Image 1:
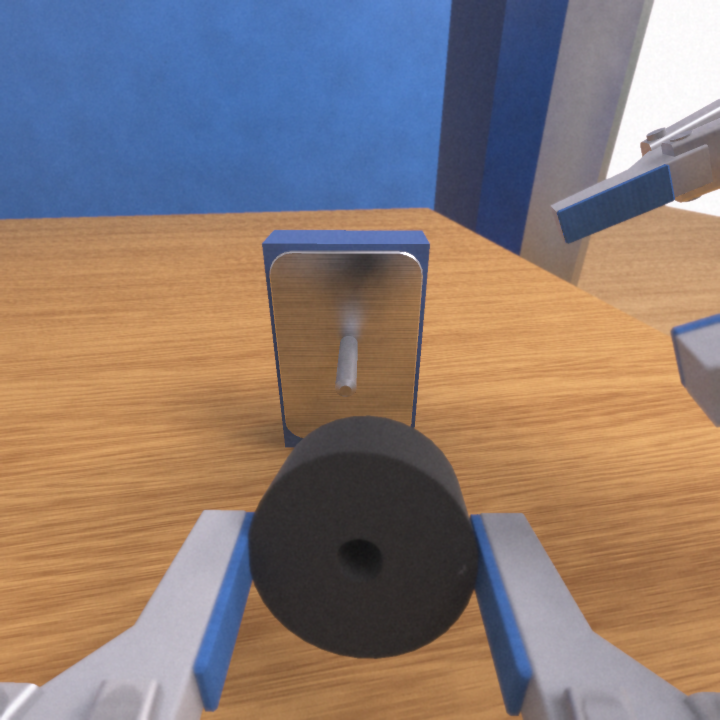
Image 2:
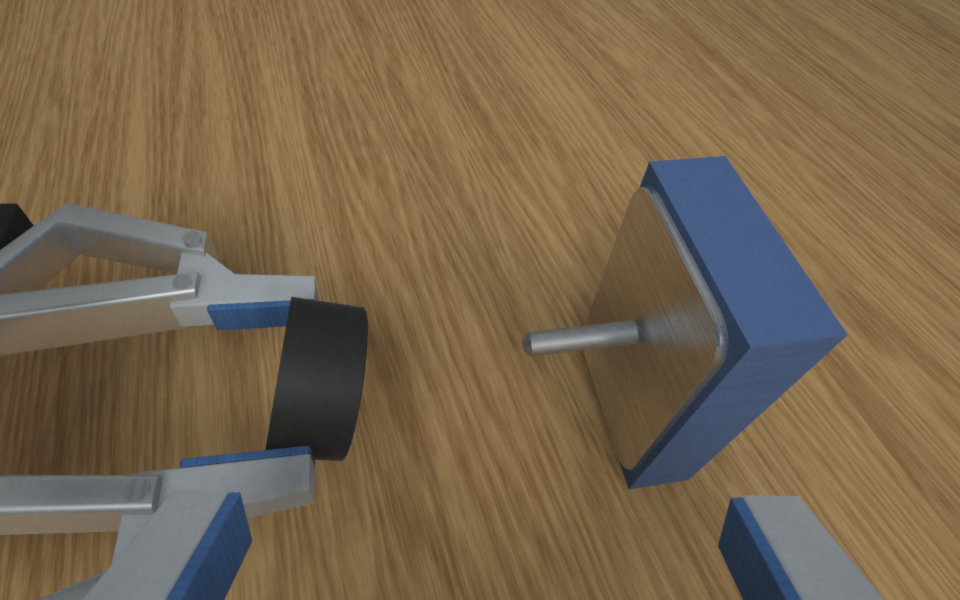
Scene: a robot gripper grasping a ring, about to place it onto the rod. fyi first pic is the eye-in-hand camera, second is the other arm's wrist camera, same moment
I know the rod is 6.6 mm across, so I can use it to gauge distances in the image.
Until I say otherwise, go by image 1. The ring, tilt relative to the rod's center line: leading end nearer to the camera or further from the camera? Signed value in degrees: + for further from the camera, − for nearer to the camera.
18
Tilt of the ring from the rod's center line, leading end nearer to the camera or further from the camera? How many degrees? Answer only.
18° further
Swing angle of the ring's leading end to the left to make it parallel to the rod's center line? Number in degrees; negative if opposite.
5
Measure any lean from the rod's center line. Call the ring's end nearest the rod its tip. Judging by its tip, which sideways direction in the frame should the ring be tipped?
Left
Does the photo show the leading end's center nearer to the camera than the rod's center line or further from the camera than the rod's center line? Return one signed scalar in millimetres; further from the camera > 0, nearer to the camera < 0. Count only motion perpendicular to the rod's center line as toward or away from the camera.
-3
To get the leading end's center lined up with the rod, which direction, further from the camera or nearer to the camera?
further
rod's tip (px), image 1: [345, 390]
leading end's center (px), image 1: [367, 503]
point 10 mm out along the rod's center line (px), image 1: [344, 410]
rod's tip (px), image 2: [523, 345]
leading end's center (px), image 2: [352, 382]
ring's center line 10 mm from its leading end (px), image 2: [310, 377]
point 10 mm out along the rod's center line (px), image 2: [487, 349]
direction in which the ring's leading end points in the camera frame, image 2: [0.93, 0.16, 0.33]
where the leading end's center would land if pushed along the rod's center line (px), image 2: [529, 360]
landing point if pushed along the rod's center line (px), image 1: [366, 383]
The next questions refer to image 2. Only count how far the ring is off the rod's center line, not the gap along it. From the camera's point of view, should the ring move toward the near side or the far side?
Toward the far side.
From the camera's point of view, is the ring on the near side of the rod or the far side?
The near side.
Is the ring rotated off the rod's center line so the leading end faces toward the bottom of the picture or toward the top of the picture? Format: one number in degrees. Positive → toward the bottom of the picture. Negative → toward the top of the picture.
13
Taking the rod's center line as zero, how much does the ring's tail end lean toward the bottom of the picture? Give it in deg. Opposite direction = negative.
-13
